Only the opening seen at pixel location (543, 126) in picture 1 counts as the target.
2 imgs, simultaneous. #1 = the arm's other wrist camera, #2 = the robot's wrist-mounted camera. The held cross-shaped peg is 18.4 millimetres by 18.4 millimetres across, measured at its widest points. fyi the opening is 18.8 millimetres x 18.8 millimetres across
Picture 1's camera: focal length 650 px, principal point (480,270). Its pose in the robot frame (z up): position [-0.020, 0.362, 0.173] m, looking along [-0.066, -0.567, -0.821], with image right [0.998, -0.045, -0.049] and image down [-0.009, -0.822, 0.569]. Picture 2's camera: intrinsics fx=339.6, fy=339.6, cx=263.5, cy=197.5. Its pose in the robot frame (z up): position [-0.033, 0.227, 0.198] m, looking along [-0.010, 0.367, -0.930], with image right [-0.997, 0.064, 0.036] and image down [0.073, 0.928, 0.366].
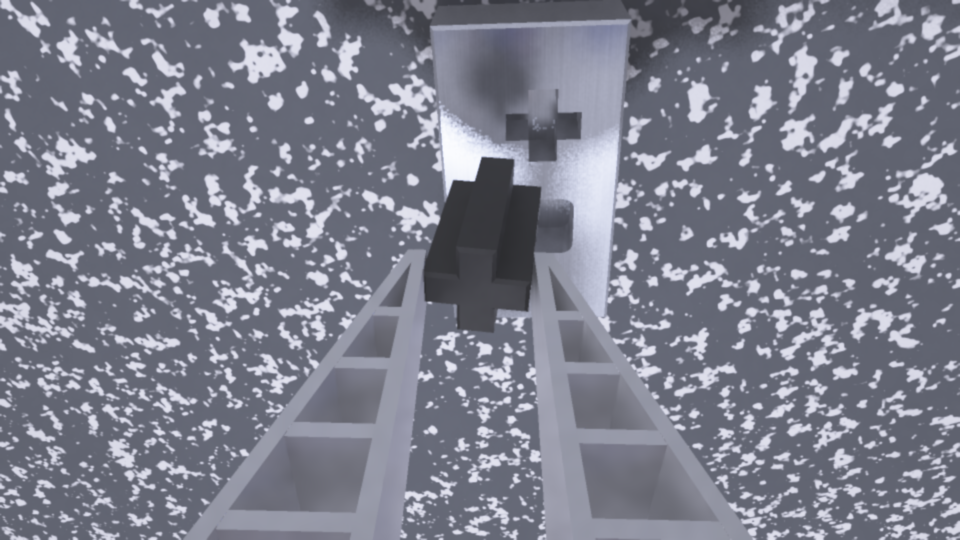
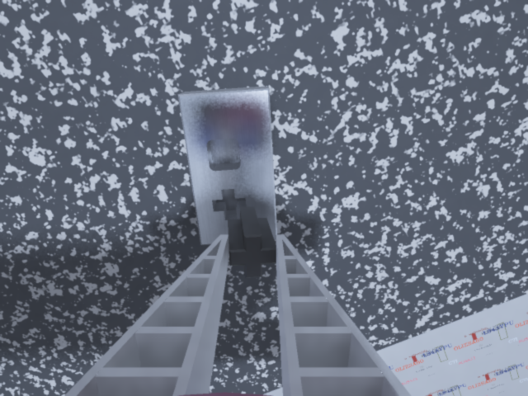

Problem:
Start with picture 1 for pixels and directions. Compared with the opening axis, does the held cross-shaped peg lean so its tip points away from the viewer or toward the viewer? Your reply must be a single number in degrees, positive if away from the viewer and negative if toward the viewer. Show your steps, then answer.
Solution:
Tip at (496,195)
30 mm back along its center line: (477,284)
If it were straight, that would be at (492,277)
The difference has a component of 6.8 px away from the viewer
At about 4.7 px/mm, that's 6.8 / 4.7 = 1.4 mm
Its rear end leans asin(1.4 / 30) = 3° that way, so its tip points toward the viewer
Final answer: -3
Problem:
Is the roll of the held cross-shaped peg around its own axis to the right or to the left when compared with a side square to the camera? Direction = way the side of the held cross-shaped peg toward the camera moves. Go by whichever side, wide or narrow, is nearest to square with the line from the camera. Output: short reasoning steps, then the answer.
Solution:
Across its tip, its midline runs from (456,192) to (537,198)
Square to the camera, that would run from (457,186) to (536,204)
So it's rolled about 9° to the left
Final answer: Left
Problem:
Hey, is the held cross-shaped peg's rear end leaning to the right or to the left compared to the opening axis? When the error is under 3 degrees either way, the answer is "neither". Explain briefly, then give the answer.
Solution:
Tip at (496,195)
30 mm back along its center line: (477,284)
If it were straight, that would be at (492,277)
The difference has a component of 15.0 px to the left
At about 5.76 px/mm, that's 15.0 / 5.76 = 2.6 mm
Its rear end leans asin(2.6 / 30) = 5° that way, so its tip points to the right
Final answer: Left
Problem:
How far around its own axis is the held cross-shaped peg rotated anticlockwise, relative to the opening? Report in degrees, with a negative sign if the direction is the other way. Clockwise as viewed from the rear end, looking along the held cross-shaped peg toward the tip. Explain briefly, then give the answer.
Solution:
Across its tip, its midline runs from (456,192) to (537,198)
Matched to the opening, that would run from (456,194) to (537,196)
So it's rolled about 4° clockwise
Final answer: -4
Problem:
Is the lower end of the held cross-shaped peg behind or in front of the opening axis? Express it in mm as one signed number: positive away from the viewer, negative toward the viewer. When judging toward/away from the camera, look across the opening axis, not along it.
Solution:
2.1
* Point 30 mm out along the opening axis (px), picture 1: (547,182)
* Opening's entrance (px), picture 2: (229,204)
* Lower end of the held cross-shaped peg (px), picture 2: (247,224)
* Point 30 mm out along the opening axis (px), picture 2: (225,228)
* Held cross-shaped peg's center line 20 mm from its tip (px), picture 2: (250,243)
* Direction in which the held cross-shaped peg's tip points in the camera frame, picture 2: [-0.12, -0.31, 0.94]
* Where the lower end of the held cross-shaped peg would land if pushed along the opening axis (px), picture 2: (247,200)
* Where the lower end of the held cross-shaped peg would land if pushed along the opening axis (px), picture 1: (500,135)
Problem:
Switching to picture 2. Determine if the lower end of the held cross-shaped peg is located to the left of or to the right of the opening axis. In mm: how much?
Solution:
10.1 mm right
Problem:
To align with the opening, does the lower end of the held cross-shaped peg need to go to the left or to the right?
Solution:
Left
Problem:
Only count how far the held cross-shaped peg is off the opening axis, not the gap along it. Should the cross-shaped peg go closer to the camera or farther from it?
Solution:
Farther
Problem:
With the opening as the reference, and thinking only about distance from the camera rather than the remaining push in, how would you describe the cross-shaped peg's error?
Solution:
Closer to the camera than the target
